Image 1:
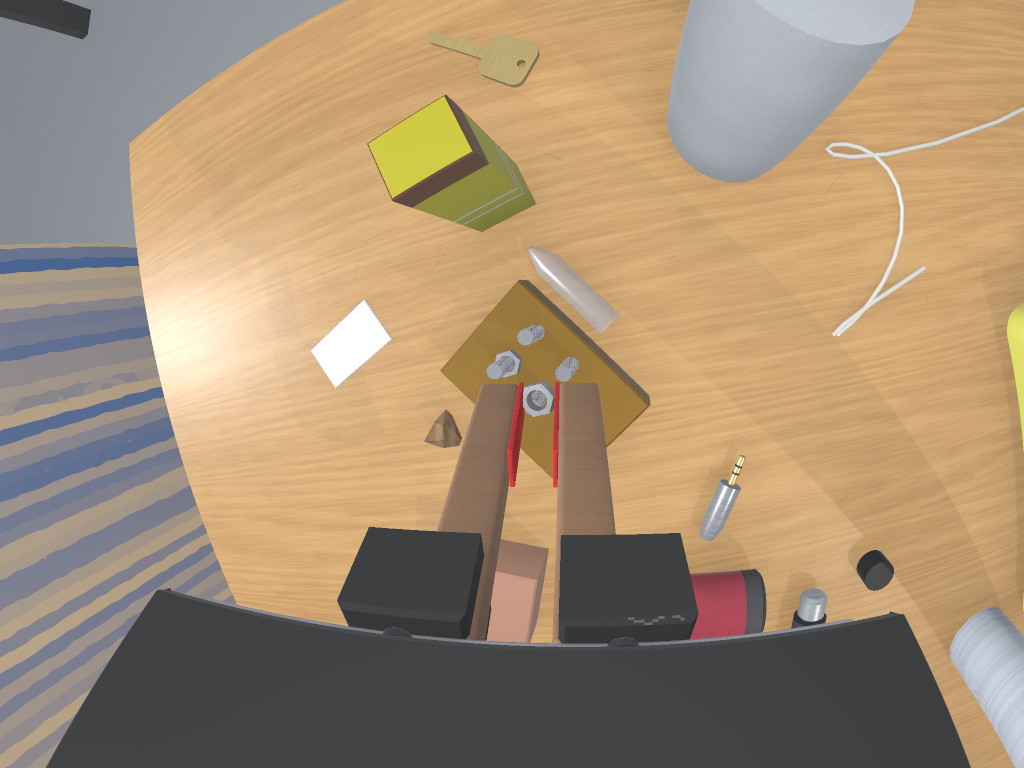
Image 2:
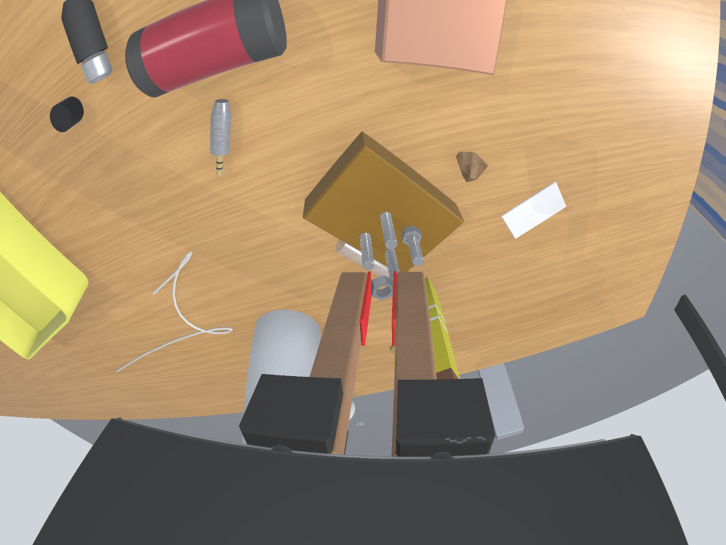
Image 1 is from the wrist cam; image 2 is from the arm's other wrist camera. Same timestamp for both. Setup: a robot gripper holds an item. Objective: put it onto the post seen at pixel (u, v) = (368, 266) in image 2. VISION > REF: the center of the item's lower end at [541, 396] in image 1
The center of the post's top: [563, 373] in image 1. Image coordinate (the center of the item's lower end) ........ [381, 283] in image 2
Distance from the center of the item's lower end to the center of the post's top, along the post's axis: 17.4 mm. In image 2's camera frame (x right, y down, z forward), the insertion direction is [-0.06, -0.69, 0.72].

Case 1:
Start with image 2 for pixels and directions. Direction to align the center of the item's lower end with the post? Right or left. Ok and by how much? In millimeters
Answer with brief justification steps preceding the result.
Leading end at [381, 283], post at [368, 266]
Gap along the axis ≈ 17.4 mm
Pushed straight on, it lands at [377, 258]
Its miss has a component of 9.9 px right
Scale that way ≈ 2.05 px/mm
Offset = 9.9 / 2.05 = 4.8 mm
Final answer: 4.8 mm left

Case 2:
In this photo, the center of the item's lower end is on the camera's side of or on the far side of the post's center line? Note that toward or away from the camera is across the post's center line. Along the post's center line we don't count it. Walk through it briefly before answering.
Image 2: leading end at [381, 283], post at [368, 266]
Image 1: leading end at [541, 396], post at [563, 373]
Let g be the gap along the axis, d the offset away from image 2's camera, and s the offset to the right in image 2
s ≈ 4.8 mm
In image 2 it looks 8.5 mm out along the axis: 0.68 g + 0.73 d - 0.01 s = 8.5
In image 1 it looks 10.0 mm out along the axis: 0.21 g - 0.74 d + 0.64 s = 10.0
Solving: g = 17.3 mm, d = -4.4 mm
Final answer: camera's side
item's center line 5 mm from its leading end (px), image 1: [536, 400]
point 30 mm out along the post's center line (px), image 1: [549, 390]
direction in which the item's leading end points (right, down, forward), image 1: [0.34, -0.21, 0.92]
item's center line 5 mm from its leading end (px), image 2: [383, 291]
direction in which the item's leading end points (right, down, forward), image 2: [-0.17, -0.65, 0.74]
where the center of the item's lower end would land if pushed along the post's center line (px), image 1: [550, 386]

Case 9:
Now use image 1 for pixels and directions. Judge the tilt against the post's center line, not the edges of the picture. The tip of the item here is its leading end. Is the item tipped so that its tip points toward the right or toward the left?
Its tip points toward the right.

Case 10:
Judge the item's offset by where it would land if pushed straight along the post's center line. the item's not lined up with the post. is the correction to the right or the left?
to the right

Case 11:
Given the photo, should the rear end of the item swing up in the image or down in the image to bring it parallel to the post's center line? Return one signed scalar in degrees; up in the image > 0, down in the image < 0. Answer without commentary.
2
